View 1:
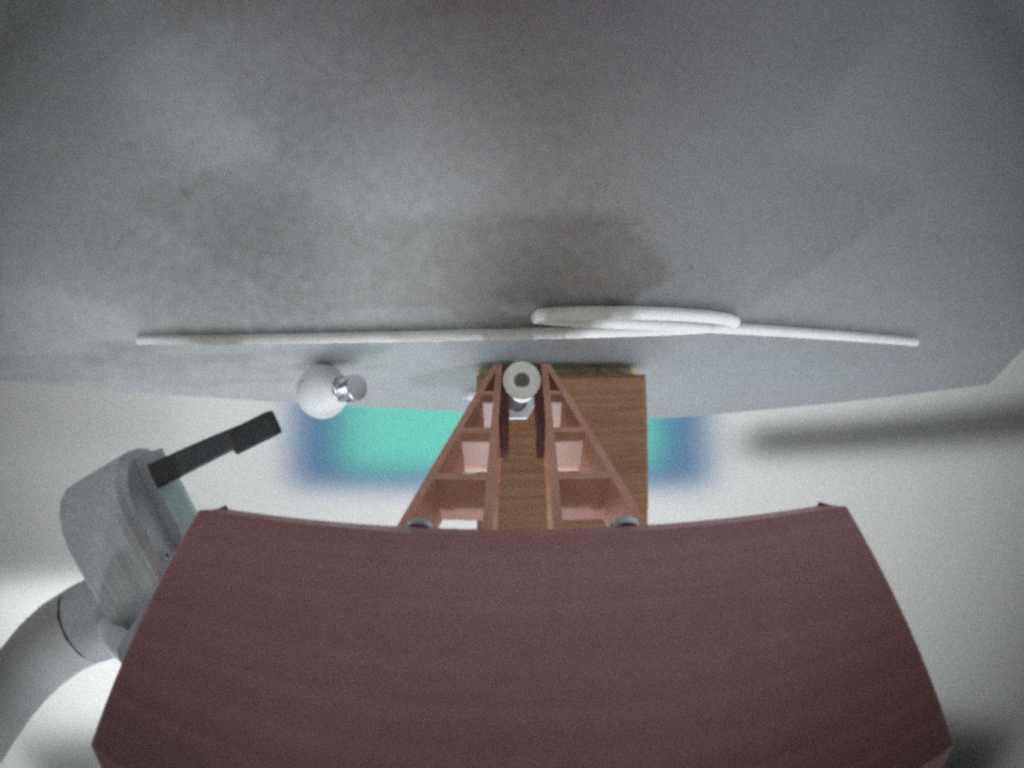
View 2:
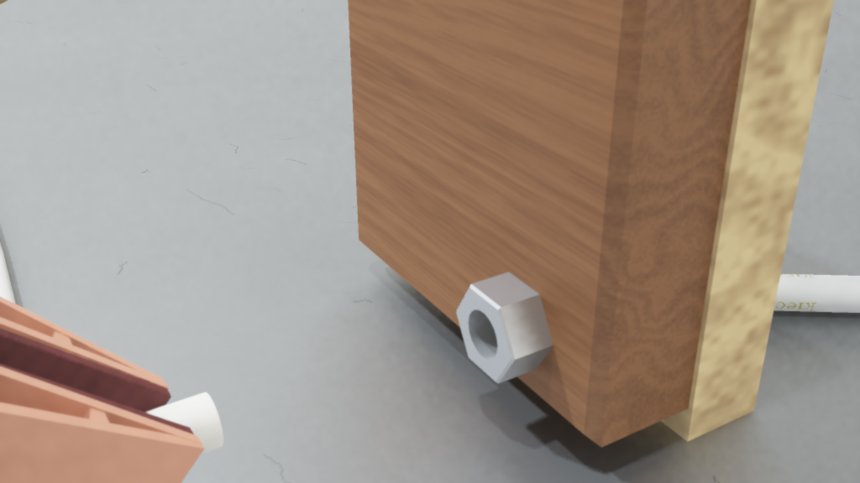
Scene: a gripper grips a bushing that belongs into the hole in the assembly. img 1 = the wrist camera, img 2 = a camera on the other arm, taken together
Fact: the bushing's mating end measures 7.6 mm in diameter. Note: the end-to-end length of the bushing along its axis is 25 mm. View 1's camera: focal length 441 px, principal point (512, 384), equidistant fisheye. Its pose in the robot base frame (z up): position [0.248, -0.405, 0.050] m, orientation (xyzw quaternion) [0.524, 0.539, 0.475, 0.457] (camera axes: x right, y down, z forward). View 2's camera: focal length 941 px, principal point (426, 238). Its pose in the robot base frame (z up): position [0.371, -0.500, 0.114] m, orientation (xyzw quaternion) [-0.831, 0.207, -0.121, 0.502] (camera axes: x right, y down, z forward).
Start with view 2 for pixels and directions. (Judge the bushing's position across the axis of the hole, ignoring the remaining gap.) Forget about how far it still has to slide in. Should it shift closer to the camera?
Yes

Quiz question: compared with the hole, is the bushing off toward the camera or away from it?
Away from it

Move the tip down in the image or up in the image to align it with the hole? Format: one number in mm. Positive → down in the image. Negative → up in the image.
1.2

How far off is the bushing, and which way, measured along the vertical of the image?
1.2 mm toward the top

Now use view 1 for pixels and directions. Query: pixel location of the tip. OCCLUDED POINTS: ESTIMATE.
(521, 390)

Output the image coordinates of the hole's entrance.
(517, 402)

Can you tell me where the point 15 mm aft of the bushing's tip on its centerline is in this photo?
(521, 385)

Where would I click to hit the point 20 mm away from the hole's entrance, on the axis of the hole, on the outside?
(516, 397)

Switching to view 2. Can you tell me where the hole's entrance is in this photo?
(482, 334)

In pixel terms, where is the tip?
(213, 419)

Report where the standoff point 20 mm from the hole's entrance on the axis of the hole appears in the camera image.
(367, 374)

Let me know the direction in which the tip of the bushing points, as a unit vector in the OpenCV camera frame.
[0.86, -0.24, 0.45]

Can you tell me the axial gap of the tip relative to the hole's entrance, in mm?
42.6

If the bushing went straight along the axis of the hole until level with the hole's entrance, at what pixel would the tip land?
(475, 328)

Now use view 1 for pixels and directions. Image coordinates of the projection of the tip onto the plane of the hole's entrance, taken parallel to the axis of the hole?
(522, 402)

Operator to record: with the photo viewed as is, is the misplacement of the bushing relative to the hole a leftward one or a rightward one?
Rightward

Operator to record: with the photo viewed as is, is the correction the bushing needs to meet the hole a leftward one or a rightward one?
Leftward
